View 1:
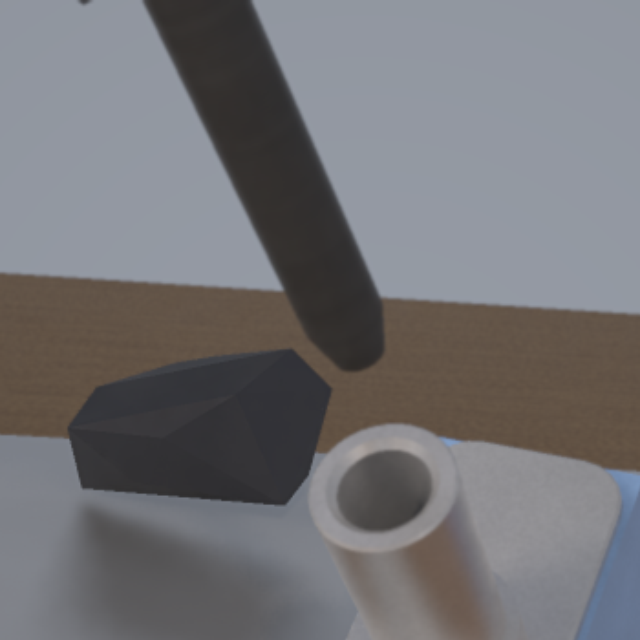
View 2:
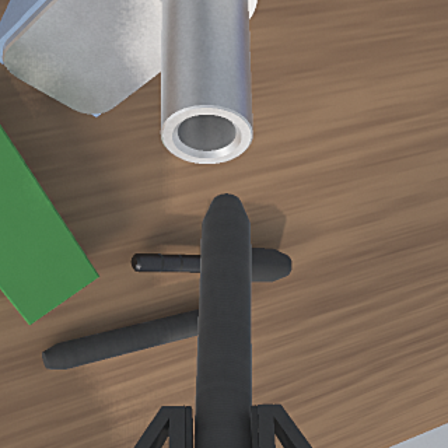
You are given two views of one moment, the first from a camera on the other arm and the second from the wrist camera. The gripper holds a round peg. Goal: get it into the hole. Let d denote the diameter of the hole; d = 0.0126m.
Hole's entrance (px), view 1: [382, 484]
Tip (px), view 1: [360, 354]
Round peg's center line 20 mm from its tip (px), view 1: [297, 217]
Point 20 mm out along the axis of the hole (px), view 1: [342, 387]
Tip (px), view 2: [226, 204]
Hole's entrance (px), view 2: [206, 137]
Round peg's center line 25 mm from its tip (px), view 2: [225, 303]
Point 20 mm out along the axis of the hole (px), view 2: [208, 219]
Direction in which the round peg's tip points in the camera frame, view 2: [0.00, -0.86, 0.51]
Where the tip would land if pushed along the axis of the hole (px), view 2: [224, 124]
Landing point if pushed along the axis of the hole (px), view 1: [396, 449]

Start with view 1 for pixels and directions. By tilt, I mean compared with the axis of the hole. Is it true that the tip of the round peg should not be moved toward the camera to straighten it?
Yes

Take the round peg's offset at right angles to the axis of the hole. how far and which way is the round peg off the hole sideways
3 mm right

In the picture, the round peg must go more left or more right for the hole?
More left

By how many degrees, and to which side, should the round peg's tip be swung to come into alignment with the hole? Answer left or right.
3 degrees, left

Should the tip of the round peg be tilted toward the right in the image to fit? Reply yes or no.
no

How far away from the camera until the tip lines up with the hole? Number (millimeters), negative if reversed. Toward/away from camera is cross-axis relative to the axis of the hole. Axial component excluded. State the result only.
-5

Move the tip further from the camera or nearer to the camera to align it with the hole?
Nearer

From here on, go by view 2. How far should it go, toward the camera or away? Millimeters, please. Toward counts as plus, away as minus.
-4 mm

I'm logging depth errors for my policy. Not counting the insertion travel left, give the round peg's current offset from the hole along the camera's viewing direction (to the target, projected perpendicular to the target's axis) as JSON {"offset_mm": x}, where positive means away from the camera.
{"offset_mm": -4}
